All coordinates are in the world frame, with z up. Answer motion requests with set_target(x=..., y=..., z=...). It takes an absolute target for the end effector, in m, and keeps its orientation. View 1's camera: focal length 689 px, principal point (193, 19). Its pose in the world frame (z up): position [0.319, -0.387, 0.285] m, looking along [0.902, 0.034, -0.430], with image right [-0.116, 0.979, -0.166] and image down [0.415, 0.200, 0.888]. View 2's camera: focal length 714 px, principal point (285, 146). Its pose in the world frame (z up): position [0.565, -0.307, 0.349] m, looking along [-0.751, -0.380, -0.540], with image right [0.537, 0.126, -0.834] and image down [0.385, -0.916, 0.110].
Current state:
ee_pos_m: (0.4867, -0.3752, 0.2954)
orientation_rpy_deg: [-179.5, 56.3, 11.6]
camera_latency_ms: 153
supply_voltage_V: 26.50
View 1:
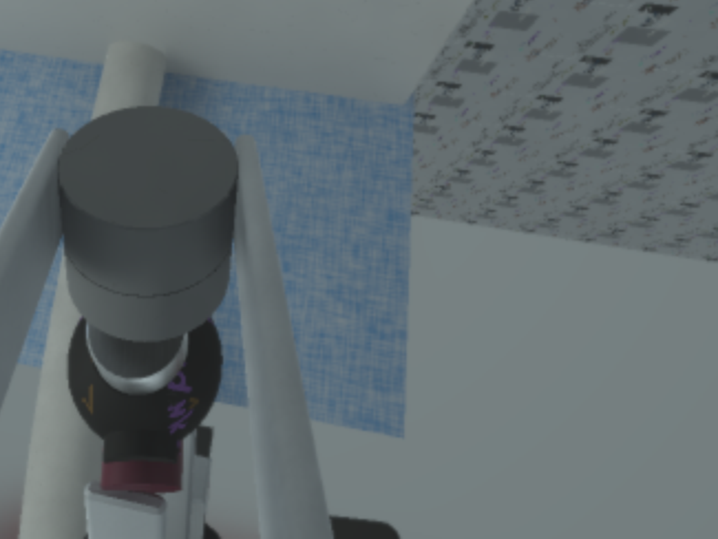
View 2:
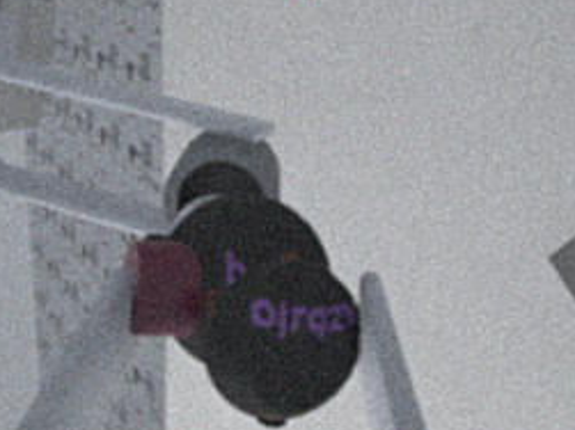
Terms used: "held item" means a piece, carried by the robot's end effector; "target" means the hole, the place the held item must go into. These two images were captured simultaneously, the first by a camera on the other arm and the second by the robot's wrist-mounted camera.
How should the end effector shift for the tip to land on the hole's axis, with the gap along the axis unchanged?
set_target(x=0.4866, y=-0.3731, z=0.2950)
